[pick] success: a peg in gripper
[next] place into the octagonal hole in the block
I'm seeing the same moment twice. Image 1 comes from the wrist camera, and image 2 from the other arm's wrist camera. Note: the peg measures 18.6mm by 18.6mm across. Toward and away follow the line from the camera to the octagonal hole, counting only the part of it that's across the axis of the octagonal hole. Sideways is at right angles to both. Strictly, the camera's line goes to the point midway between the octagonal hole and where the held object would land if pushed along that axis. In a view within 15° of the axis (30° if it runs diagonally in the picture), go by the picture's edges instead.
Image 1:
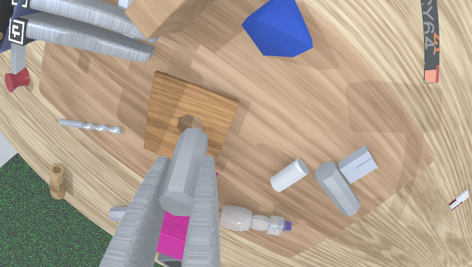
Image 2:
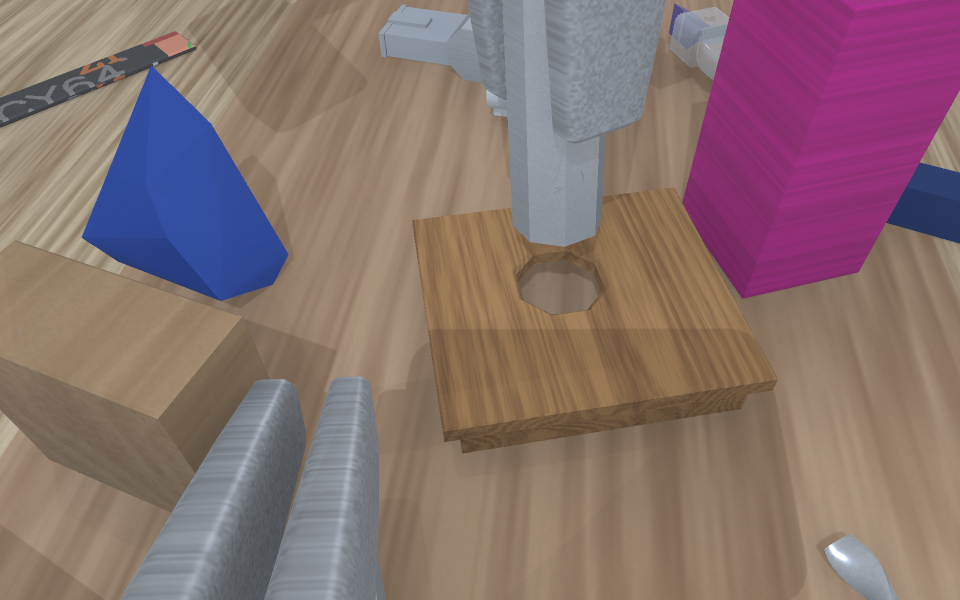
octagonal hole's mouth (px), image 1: (190, 127)
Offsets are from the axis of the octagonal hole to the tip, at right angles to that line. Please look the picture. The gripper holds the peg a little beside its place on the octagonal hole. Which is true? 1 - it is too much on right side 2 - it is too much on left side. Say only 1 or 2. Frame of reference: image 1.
1
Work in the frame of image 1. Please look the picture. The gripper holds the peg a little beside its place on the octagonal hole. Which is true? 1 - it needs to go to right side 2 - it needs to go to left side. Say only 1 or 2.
2
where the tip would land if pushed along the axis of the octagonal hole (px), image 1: (199, 131)
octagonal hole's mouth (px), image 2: (559, 278)
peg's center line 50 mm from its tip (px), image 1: (180, 195)
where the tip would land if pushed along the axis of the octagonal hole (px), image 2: (554, 256)
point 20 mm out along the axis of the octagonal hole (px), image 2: (566, 212)
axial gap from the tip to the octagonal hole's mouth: 11.4 mm
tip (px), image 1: (194, 139)
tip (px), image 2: (557, 220)
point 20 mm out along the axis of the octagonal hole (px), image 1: (180, 142)
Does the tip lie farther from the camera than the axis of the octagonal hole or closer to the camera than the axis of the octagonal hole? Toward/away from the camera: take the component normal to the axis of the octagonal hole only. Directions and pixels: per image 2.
farther
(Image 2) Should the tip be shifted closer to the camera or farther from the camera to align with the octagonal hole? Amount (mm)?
closer, 6.9 mm
